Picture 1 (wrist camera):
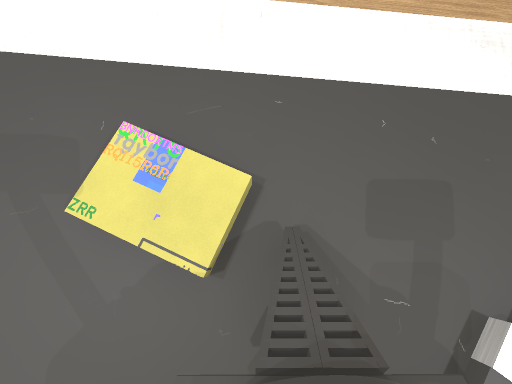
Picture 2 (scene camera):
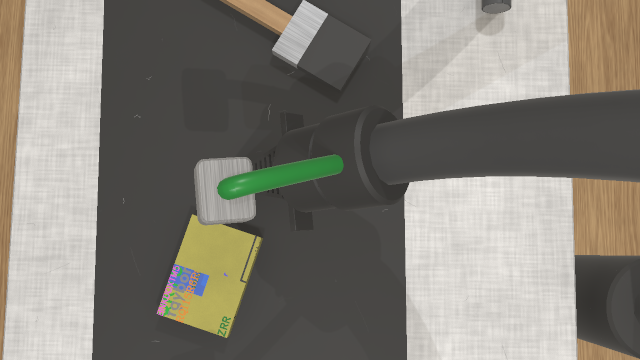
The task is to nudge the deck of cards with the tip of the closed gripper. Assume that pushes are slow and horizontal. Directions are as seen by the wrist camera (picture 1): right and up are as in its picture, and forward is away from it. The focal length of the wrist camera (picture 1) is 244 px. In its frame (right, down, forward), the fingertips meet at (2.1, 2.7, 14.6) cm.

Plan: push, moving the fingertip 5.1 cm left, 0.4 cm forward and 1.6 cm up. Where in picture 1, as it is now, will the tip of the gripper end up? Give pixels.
(207, 209)

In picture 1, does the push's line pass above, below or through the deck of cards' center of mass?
Through it

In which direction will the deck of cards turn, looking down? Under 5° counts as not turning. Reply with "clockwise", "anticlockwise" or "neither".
neither

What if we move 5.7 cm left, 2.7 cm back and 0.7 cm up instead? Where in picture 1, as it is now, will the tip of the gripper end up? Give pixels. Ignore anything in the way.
(182, 232)

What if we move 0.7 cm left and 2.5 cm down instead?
(279, 278)
